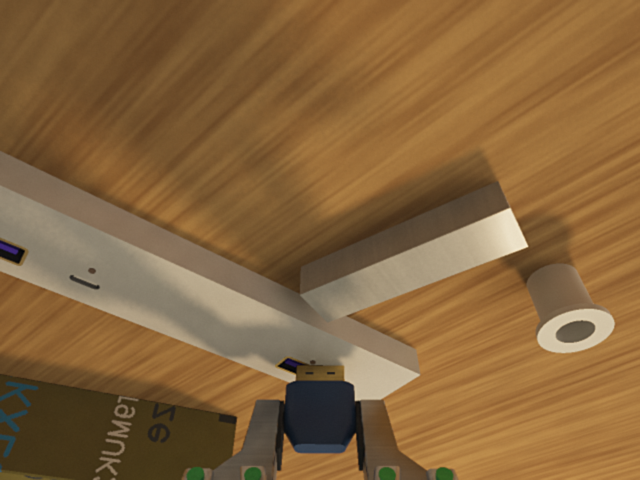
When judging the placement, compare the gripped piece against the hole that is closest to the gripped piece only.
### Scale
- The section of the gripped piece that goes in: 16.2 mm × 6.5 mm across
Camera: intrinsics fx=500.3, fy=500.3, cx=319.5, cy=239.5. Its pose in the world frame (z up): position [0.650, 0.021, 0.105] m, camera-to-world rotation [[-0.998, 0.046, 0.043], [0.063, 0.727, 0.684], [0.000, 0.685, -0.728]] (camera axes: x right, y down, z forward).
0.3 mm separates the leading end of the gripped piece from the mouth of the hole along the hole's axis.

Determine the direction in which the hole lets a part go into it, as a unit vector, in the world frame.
[0.00, 0.00, -1.00]

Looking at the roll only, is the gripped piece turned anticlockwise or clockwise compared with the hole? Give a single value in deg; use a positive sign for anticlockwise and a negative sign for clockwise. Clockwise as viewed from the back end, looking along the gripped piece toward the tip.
+37

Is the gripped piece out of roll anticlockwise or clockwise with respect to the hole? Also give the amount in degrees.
37° anticlockwise

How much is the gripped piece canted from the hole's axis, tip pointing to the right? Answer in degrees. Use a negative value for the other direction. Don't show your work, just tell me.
0

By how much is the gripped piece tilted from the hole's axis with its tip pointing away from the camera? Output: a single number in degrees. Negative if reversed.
-2

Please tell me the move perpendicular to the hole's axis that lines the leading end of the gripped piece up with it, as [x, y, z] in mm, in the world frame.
[6.2, 0.0, 0.0]

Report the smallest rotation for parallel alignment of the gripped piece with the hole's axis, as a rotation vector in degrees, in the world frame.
[1, 0, 0]

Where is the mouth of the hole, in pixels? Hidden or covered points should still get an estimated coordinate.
(302, 369)

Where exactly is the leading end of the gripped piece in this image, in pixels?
(320, 369)

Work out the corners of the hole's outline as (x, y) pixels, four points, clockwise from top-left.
(276, 366), (287, 357), (327, 373), (315, 381)

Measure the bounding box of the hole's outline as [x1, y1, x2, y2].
[276, 357, 327, 381]

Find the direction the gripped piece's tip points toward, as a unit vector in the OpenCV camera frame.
[0.01, -0.70, 0.71]

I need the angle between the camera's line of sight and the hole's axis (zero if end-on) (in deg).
58

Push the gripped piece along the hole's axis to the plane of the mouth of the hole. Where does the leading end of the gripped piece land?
(320, 369)

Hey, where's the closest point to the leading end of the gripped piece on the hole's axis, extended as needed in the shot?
(302, 370)

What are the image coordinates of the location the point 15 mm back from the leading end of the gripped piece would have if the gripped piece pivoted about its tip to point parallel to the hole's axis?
(320, 410)
